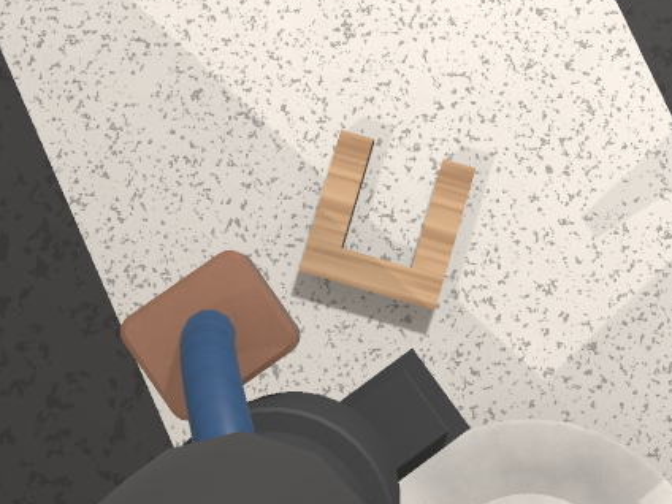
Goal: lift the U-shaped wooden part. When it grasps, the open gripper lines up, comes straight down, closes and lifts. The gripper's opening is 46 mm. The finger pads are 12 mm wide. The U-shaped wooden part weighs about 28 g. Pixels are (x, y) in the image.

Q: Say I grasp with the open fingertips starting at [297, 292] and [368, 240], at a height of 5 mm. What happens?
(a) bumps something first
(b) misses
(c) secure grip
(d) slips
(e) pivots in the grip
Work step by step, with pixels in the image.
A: Way in: clear.
The fingers overlap it by 9 mm from their tips.
Width at the pads: 32 mm
Once gripped, the pads press on it about 15° from head-on.
Weight: about 28 g
Center of mass: [385, 230], 29 mm horizontally from the middle of where it's gripped
The pads can hold that.
Answer: c
